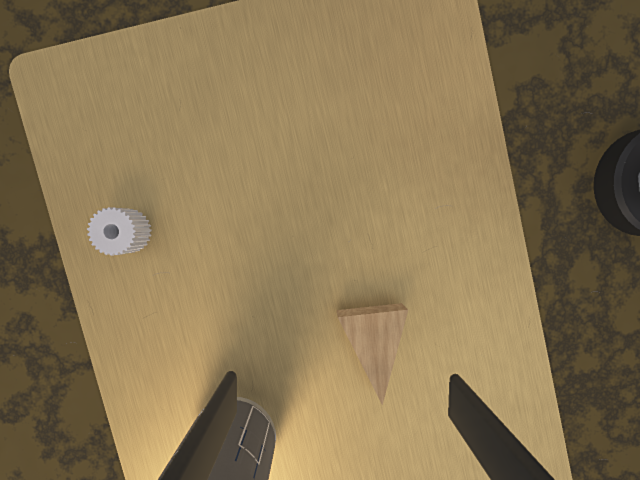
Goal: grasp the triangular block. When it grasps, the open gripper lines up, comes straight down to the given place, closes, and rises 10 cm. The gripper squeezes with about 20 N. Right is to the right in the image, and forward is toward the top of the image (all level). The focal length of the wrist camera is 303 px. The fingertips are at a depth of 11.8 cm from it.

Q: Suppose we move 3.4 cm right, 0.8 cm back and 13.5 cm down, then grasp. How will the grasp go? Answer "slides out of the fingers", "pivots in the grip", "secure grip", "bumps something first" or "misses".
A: secure grip

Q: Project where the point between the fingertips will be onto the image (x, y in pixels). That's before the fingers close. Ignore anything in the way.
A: [370, 312]

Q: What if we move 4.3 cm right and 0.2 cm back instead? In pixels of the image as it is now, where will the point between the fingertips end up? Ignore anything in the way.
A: [452, 399]

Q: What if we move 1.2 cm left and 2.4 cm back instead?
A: [310, 452]
